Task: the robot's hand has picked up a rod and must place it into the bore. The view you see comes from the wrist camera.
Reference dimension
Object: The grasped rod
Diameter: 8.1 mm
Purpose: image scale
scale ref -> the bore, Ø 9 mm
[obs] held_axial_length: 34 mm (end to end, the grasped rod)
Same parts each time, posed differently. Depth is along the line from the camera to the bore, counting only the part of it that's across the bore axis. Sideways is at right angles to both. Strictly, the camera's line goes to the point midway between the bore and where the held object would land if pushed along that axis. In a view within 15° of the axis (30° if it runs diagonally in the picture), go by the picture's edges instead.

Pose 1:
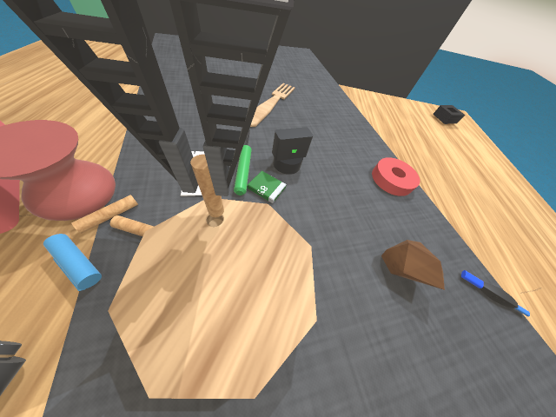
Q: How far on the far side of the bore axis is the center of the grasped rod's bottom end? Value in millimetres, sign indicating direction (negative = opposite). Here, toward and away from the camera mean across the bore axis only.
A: 0.1

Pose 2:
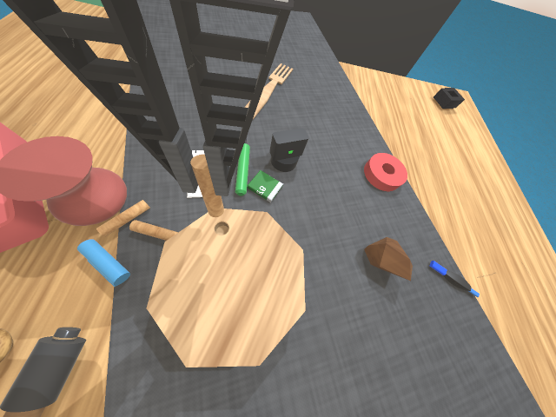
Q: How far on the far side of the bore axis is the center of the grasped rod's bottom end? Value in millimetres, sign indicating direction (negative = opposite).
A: 0.3

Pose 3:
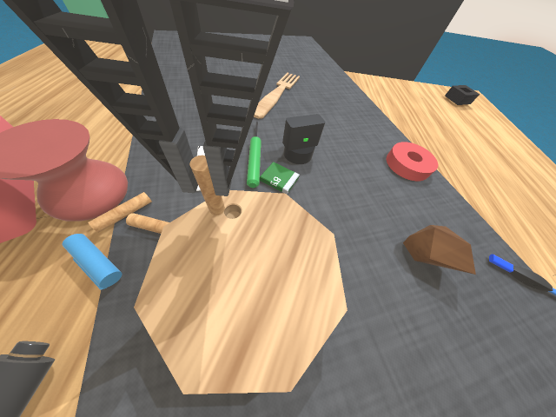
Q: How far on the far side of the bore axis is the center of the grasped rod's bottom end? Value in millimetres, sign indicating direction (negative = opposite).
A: 2.9

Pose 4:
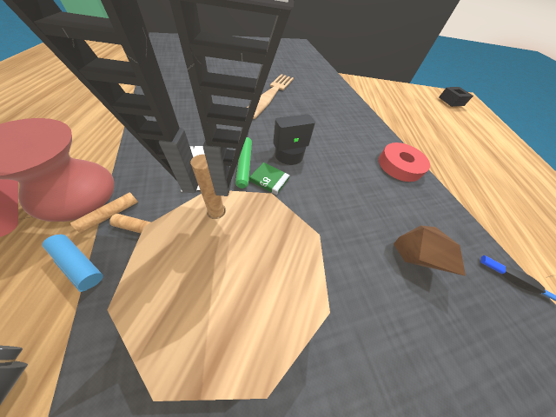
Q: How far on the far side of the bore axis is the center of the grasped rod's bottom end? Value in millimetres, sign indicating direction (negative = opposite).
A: 0.0

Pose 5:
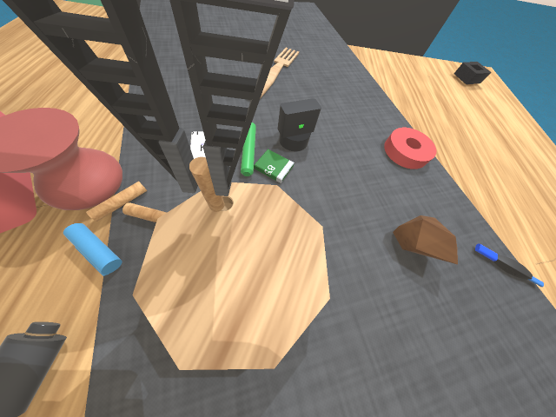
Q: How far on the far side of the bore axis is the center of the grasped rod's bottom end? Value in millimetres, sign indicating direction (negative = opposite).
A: -0.9

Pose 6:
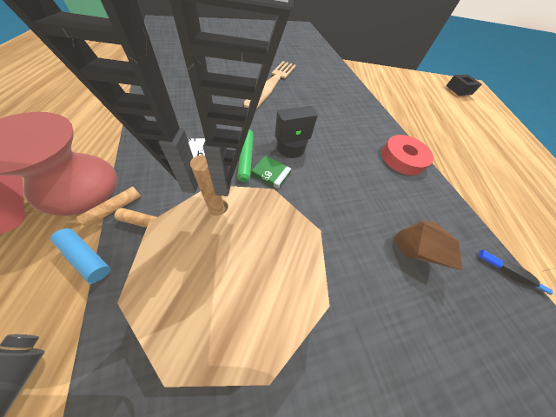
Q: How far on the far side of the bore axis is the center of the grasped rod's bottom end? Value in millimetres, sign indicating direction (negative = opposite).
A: -1.0

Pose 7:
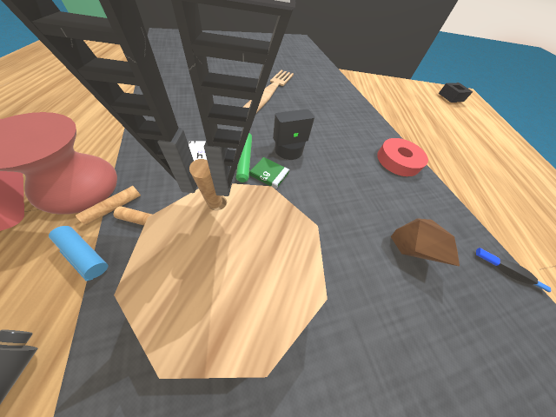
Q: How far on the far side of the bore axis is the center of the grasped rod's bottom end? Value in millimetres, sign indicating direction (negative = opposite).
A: 0.6

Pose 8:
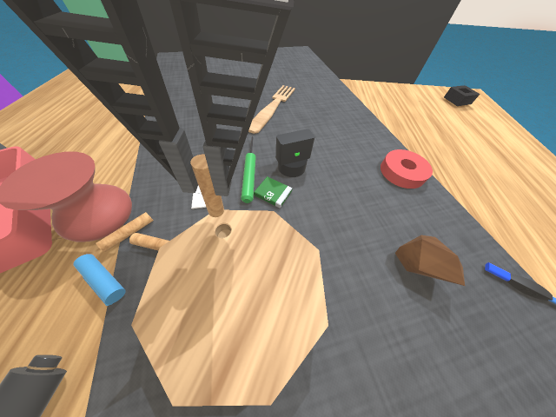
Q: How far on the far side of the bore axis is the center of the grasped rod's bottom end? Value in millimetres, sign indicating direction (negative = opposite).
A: 4.2
